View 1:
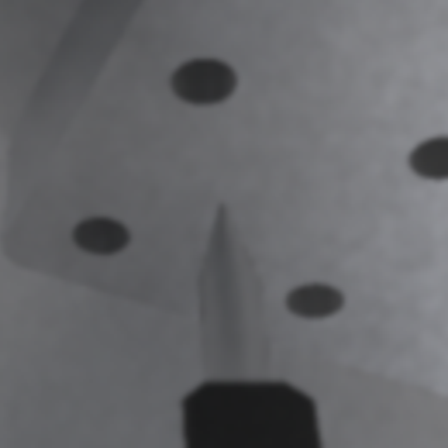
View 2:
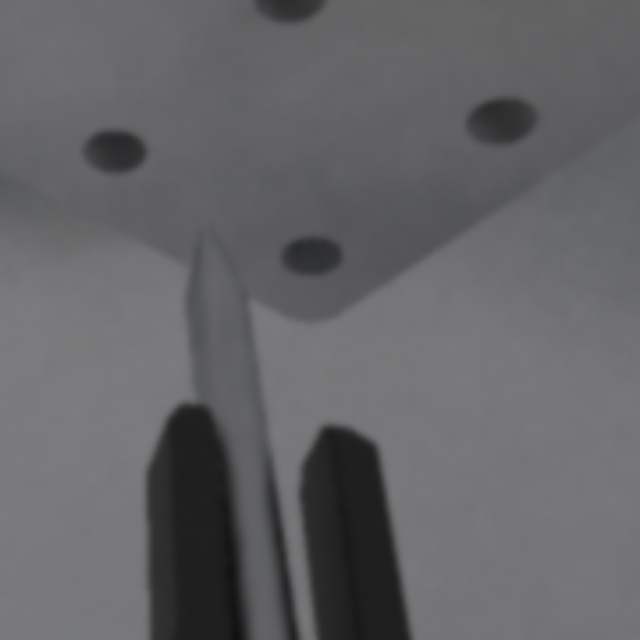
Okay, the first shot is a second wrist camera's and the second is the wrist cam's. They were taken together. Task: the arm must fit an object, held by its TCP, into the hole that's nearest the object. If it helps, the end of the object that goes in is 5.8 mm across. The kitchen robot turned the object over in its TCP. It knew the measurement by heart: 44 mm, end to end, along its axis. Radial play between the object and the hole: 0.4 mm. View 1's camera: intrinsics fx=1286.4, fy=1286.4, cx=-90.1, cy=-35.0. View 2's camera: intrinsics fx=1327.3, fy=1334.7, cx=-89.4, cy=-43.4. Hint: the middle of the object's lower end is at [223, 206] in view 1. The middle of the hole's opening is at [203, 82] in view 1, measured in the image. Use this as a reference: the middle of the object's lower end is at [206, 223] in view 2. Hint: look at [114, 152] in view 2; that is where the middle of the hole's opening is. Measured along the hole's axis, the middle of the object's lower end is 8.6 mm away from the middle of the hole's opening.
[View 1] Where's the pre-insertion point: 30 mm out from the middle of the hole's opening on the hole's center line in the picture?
[224, 341]

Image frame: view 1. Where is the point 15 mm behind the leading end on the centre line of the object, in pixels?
[235, 341]

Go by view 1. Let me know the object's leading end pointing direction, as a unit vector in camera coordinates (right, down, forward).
[0.11, -0.66, 0.75]

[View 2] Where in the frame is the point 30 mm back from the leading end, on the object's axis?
[245, 527]

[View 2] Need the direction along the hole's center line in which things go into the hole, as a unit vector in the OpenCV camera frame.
[0.11, -0.63, 0.77]

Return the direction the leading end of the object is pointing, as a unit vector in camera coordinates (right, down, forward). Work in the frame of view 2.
[0.07, -0.63, 0.77]

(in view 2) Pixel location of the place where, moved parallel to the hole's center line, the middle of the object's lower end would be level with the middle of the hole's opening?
[201, 156]

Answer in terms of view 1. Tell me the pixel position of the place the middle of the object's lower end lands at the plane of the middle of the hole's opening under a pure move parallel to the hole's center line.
[217, 142]

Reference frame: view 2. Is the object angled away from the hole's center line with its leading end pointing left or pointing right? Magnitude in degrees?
left, 2°

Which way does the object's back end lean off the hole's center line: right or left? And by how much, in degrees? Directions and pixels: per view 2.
right, 2°

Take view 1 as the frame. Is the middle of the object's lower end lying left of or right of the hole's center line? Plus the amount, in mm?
right, 1 mm

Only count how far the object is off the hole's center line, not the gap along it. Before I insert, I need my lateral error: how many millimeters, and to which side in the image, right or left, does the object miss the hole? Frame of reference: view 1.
1 mm, right
